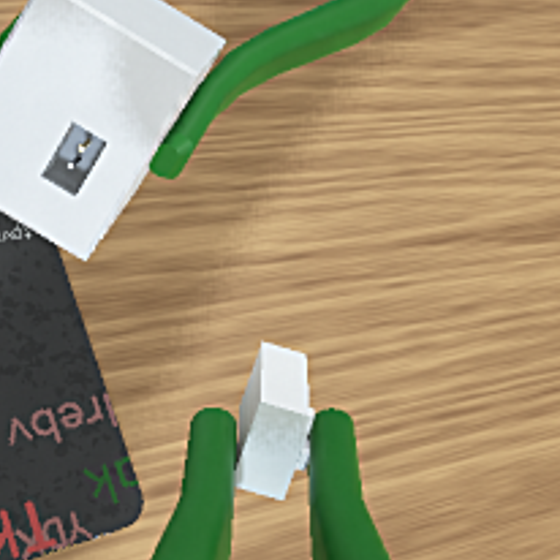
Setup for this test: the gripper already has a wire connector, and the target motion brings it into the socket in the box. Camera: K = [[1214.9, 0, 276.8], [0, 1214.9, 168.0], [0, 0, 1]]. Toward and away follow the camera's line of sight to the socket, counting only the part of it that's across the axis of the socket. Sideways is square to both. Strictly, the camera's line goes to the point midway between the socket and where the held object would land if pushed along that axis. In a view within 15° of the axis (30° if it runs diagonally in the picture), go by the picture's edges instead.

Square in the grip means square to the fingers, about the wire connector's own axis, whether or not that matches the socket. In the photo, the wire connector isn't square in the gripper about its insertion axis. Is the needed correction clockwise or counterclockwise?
Counterclockwise
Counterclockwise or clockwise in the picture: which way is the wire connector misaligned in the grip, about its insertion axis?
clockwise
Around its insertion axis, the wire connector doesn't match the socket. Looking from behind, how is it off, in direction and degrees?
Counter-clockwise by 13°
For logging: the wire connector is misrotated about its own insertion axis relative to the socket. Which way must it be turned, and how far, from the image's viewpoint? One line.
clockwise 13 degrees
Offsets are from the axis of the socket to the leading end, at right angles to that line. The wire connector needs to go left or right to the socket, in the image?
Left
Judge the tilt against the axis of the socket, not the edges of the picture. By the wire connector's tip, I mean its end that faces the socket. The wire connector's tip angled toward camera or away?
toward
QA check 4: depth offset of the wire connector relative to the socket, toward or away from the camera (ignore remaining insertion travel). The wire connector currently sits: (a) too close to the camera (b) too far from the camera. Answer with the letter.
b
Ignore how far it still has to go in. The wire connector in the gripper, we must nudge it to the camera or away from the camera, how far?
To the camera, 6.3 mm.
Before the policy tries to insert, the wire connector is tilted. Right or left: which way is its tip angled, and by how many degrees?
Left, 4 degrees
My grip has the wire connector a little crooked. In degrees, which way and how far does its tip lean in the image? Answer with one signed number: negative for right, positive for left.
4°
